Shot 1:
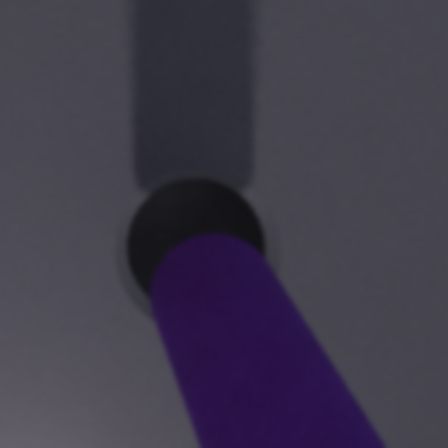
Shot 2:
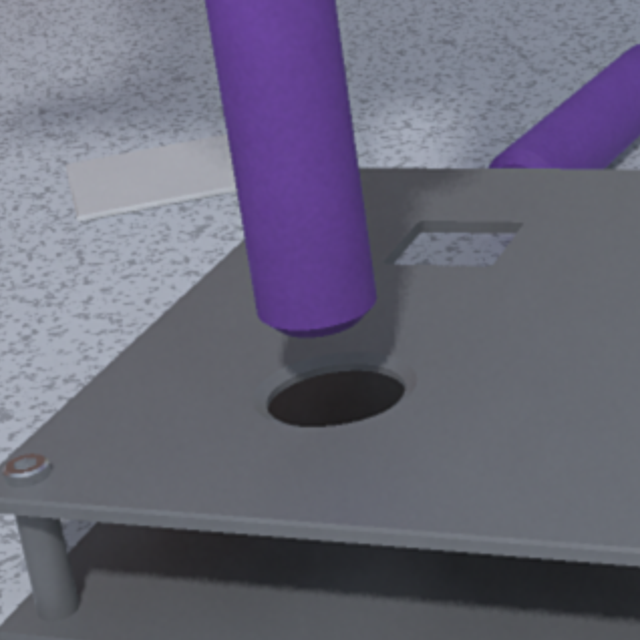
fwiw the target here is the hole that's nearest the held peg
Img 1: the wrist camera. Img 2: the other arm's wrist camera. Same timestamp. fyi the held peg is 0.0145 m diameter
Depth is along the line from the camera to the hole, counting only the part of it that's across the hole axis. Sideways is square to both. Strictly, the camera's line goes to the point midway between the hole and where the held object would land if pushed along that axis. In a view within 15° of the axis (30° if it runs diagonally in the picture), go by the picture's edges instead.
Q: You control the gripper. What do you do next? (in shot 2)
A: It's lined up and straight, so guide it straight in.
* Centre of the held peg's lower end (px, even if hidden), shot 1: (210, 290)
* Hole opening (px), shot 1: (197, 251)
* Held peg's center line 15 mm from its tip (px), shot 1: (243, 357)
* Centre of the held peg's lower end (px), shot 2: (319, 319)
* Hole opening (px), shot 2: (334, 388)
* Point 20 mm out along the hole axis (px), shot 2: (312, 237)
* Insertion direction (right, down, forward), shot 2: [0.11, 0.92, 0.38]
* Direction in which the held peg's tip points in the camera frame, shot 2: [0.11, 0.92, 0.38]
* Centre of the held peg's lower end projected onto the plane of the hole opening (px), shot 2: (330, 390)
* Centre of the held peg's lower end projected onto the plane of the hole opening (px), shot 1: (193, 255)
